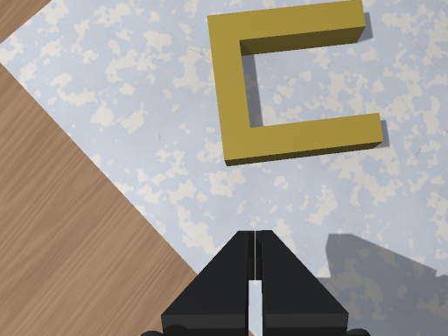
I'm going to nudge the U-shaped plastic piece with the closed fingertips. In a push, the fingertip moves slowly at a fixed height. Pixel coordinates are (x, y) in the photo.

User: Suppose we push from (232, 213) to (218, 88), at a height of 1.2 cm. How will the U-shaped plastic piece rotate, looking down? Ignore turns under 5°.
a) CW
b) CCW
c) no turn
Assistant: a
